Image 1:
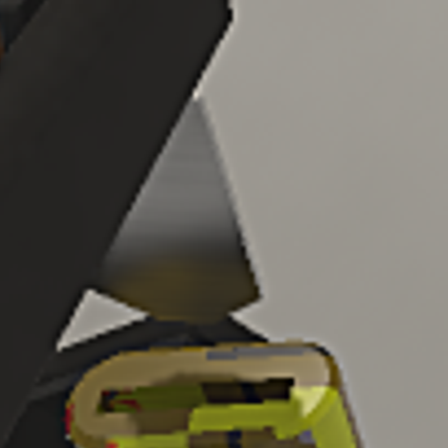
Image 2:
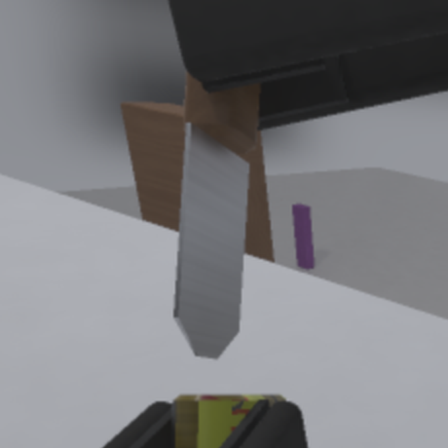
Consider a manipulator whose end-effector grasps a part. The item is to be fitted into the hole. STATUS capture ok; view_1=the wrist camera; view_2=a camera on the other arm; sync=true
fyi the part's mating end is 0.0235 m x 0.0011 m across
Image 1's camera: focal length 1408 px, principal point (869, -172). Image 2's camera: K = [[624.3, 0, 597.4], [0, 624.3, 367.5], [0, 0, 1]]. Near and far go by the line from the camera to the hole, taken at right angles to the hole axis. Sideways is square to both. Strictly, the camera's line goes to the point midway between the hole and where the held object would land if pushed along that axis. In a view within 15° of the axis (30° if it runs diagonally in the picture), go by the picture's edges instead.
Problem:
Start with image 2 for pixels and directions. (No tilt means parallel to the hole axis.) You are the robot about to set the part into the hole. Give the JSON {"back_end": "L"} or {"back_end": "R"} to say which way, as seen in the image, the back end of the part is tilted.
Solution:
{"back_end": "R"}
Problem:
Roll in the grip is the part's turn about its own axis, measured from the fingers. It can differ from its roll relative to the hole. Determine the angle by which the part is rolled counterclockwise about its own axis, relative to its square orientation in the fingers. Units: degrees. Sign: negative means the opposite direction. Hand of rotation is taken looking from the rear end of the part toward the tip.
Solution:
-5
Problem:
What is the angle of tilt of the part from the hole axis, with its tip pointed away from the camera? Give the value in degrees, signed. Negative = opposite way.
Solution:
-1
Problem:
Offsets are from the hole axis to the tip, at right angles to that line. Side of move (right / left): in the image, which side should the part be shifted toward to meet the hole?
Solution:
Right
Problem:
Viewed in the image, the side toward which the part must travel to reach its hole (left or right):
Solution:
Right
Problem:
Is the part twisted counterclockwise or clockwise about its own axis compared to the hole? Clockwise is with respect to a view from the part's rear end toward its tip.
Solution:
clockwise
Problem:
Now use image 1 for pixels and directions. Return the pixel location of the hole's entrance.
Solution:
(196, 395)
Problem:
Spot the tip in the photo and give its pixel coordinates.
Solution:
(187, 319)
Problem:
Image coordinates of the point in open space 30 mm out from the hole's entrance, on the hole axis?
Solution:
(143, 279)
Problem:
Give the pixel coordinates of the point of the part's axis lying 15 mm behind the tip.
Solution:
(164, 262)
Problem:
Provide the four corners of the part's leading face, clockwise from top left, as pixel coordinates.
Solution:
(160, 316), (215, 319), (213, 323), (159, 320)
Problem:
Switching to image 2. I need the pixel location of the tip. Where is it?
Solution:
(206, 358)
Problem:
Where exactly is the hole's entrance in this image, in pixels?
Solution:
(236, 394)
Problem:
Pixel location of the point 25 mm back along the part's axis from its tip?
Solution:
(213, 255)
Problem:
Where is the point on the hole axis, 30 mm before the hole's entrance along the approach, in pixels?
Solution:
(239, 271)
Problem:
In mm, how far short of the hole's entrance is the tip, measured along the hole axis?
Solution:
9 mm
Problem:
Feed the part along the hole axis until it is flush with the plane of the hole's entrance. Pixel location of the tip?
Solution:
(205, 394)
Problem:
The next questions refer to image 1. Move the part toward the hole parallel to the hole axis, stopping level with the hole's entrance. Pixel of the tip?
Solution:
(201, 351)
